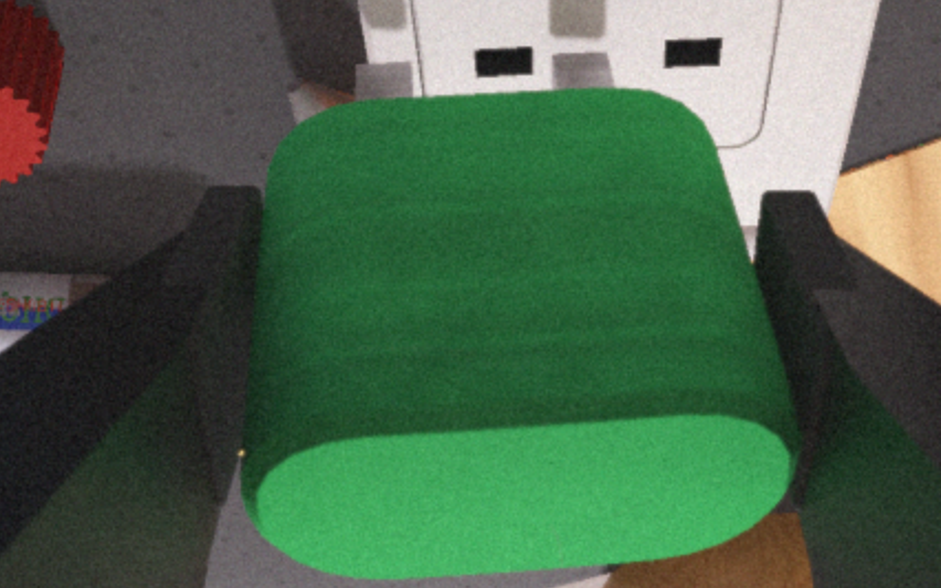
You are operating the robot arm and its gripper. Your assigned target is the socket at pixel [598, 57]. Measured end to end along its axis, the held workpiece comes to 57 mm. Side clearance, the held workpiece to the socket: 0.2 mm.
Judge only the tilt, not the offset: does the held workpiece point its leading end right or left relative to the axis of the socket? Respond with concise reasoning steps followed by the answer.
Leading end at (482, 68)
50 mm back along its center line: (519, 435)
If it were straight, that would be at (494, 465)
The difference has a component of 29.6 px right
At about 11.78 px/mm, that's 29.6 / 11.78 = 2.5 mm
Its rear end leans asin(2.5 / 50) = 3° that way, so its leading end points left
Final answer: Left
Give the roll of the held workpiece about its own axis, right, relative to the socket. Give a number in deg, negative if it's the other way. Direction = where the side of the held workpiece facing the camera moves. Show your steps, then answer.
Across its leading end, its midline runs from (357, 75) to (605, 63)
Matched to the socket, that would run from (358, 80) to (605, 58)
So it's rolled about 3° right
Final answer: 3
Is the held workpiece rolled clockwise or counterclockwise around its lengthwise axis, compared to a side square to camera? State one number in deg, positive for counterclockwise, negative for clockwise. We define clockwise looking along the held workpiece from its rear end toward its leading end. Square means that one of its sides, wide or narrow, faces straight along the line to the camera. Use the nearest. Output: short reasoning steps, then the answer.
Across its leading end, its midline runs from (357, 75) to (605, 63)
Square to the camera, that would run from (358, 81) to (605, 57)
So it's rolled about 3° clockwise
Final answer: -3
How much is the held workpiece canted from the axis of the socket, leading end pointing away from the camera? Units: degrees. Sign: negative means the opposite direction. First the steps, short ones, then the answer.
If it were straight, the held workpiece would be seen about 42° from end-on
It's seen about 37° from end-on
Its rear end leans 42 - 37 = 5° closer to the camera, so its leading end points farther from the camera
Final answer: 5
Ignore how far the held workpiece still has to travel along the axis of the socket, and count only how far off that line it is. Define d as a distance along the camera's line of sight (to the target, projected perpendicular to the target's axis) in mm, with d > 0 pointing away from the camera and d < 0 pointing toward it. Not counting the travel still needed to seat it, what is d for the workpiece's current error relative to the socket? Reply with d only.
-1.6
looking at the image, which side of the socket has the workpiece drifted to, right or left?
left
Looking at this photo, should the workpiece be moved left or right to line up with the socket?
It should be moved right.
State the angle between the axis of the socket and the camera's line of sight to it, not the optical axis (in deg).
42 degrees
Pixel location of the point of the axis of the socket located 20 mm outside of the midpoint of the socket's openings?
(615, 186)
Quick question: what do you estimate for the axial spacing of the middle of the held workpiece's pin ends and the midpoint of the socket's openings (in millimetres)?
2.2 mm
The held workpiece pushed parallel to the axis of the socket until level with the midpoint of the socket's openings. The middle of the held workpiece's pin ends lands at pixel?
(481, 55)
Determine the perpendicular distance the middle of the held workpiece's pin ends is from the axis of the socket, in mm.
13.6 mm
